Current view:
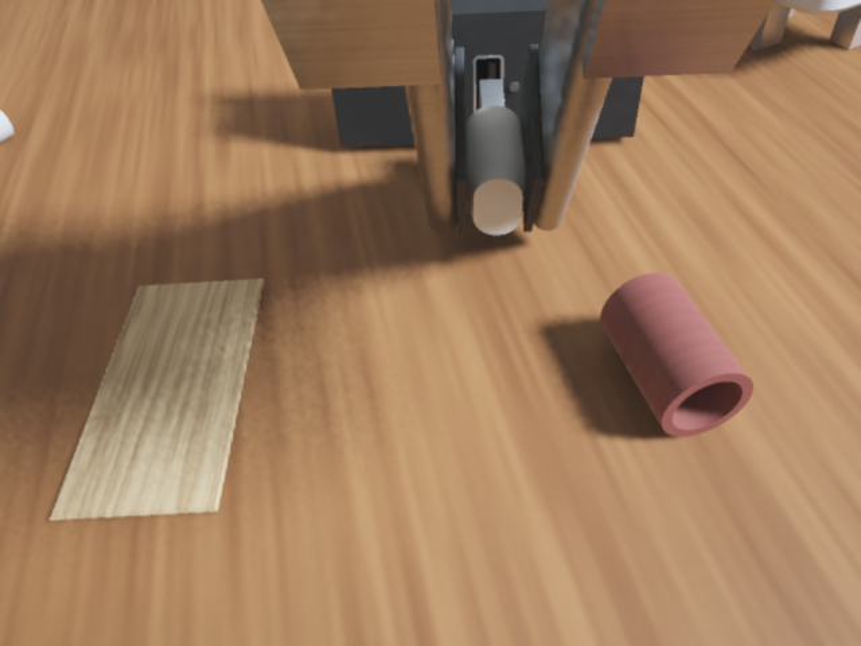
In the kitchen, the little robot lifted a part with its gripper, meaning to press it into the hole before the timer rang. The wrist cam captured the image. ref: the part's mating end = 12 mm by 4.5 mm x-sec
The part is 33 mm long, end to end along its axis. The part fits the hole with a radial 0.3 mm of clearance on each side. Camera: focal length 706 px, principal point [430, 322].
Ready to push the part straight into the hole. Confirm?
Yes. It's lined up and straight, so slide it straight in.

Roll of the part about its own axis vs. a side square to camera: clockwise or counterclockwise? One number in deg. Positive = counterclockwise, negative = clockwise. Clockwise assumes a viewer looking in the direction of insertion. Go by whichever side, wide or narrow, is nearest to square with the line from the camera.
-4.2

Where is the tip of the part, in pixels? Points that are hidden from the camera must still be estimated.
[490, 107]

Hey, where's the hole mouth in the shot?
[488, 87]

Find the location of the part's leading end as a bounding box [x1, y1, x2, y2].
[479, 78, 502, 133]

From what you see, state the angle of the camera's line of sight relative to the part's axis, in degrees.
29.4

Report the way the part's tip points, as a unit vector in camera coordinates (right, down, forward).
[0.02, -0.72, 0.69]

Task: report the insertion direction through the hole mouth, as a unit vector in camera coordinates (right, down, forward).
[0.02, -0.72, 0.69]

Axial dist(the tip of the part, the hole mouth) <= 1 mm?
No

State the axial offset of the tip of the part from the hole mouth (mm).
8

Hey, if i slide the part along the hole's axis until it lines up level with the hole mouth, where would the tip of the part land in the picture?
[489, 87]
